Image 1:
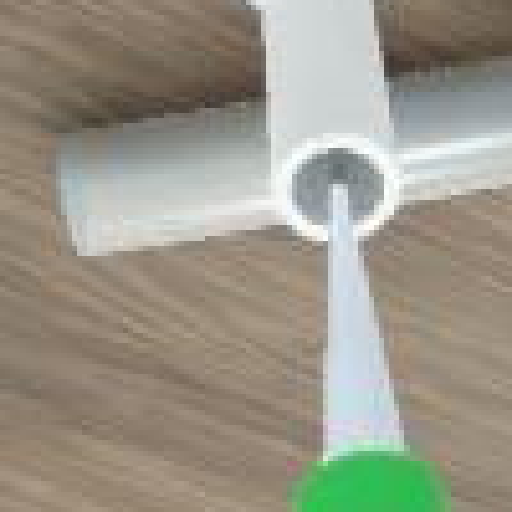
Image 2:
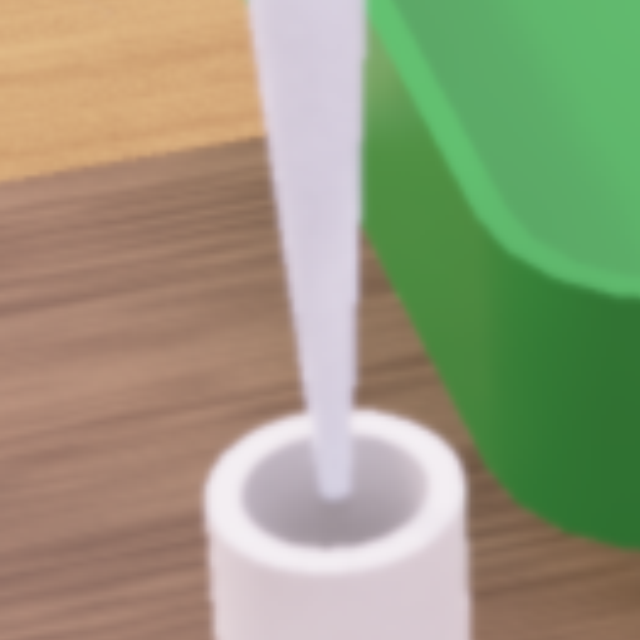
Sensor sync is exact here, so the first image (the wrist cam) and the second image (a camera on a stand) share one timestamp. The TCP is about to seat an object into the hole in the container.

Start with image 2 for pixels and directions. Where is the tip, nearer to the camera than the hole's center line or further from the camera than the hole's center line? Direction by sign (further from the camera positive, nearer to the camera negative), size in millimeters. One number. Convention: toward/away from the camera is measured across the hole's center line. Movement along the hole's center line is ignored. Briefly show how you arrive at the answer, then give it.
Image 2: tip at (334, 488), hole at (335, 490)
Image 1: tip at (337, 189), hole at (337, 189)
Let g be the gap along the axis, d the offset away from image 2's camera, and s the offset to the right in image 2
s ≈ 0.0 mm
In image 2 it looks 0.1 mm out along the axis: 0.78 g + 0.63 d = 0.1
In image 1 it looks 0.0 mm across the axis (right is positive): -0.7 d - 0.71 s = 0.0
Solving: g = 0.1 mm, d = 0.0 mm
So: 0.0
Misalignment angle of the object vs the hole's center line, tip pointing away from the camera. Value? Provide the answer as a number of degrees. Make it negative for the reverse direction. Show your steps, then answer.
Tip at (334, 488)
30 mm back along its center line: (310, 64)
If it were straight, that would be at (310, 64)
The difference has a component of 0.0 px further from the camera
At about 10.46 px/mm, that's 0.0 / 10.46 = 0.0 mm
Its back end leans asin(0.0 / 30) = 0° that way
So: 0
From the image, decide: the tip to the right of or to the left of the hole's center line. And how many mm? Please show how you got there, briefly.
Tip at (334, 488), hole at (335, 490)
Gap along the axis ≈ 0.2 mm
Pushed straight in, it lands at (335, 490)
Its miss has a component of 0.0 px to the right
Scale that way ≈ 17.59 px/mm
Offset = 0.0 / 17.59 = 0.0 mm
So: 0.0 mm
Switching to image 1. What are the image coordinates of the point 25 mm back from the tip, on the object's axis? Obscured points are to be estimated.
(351, 324)
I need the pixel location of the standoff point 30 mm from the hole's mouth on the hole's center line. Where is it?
(354, 353)
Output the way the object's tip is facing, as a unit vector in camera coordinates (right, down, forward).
[0.01, -0.49, 0.87]
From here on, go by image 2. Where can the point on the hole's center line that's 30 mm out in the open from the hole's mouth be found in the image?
(310, 66)
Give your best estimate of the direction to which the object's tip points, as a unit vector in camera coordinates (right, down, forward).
[-0.04, 0.84, 0.54]
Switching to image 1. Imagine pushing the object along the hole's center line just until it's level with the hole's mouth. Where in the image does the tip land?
(337, 189)
